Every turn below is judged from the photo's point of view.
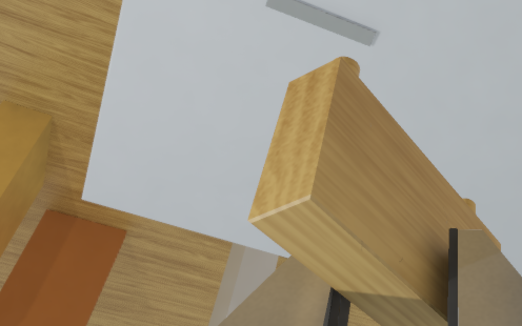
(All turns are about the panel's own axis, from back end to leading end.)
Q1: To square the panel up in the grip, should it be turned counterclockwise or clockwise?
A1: Clockwise
